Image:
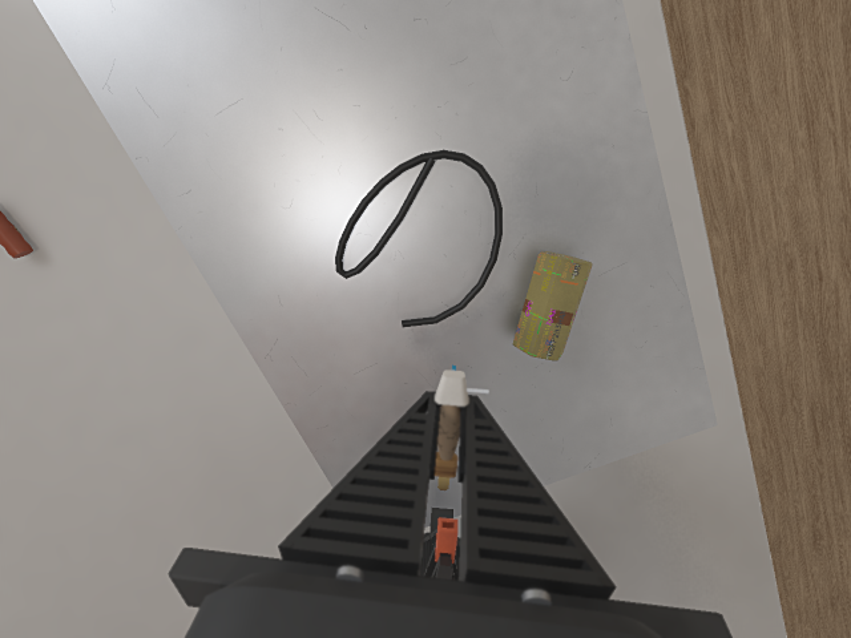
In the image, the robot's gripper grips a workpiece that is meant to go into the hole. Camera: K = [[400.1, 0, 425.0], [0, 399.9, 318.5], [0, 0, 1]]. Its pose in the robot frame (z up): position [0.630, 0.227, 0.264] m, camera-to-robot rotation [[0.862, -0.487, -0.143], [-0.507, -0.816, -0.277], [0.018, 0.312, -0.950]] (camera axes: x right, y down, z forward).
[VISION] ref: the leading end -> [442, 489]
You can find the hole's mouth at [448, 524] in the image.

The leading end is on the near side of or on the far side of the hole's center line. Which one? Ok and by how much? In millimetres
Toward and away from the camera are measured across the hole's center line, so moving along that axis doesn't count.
Far side, 2.1 mm
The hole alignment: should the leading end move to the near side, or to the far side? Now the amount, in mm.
Near side, 2.1 mm
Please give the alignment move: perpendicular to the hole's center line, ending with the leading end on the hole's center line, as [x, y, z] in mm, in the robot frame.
[2.4, -2.3, 2.5]
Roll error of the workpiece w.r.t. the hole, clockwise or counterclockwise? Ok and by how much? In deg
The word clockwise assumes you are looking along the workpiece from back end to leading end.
Hard to tell from this view: probably between 16° clockwise and 16° counterclockwise. A closer look or another angle would help.
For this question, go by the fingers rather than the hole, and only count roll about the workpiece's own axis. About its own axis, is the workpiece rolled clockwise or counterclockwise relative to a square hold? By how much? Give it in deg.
Unclear from this view: somewhere between 25° clockwise and 7° counterclockwise. A closer look or another angle would help.
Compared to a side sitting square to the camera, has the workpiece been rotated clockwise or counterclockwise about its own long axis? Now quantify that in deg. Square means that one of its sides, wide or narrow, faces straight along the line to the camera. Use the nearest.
Unclear from this view: probably between 7° clockwise and 25° counterclockwise. I'd look again from closer, or from another side.
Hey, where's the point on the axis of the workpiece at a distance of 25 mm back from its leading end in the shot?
[447, 446]
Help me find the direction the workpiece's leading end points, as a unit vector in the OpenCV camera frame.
[-0.04, 0.84, 0.54]
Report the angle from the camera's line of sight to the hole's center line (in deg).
31°
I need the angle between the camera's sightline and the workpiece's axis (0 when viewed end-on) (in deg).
35°
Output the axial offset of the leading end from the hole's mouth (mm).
19.6 mm
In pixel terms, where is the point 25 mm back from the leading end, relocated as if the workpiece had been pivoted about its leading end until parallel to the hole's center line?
[447, 446]
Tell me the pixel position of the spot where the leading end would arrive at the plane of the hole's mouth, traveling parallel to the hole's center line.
[440, 518]
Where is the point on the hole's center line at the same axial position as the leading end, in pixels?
[451, 495]
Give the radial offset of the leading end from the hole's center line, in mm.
4.1 mm
